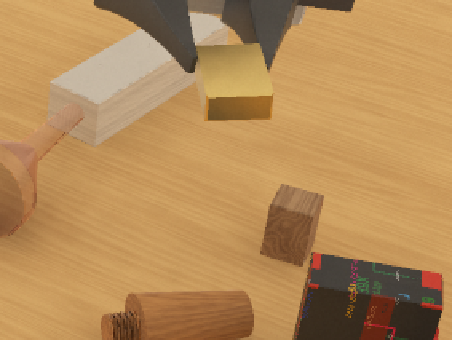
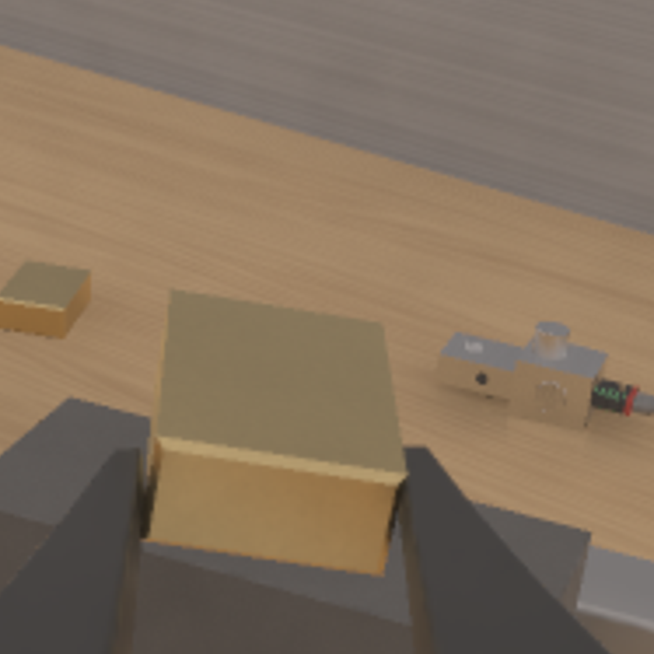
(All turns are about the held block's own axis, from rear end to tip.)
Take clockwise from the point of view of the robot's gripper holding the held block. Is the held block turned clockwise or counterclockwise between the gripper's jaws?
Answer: clockwise
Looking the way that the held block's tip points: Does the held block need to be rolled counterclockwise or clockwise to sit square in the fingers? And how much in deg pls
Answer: counterclockwise, 11°
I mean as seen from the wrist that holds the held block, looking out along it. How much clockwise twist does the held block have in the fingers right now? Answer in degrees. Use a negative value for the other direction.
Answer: 11
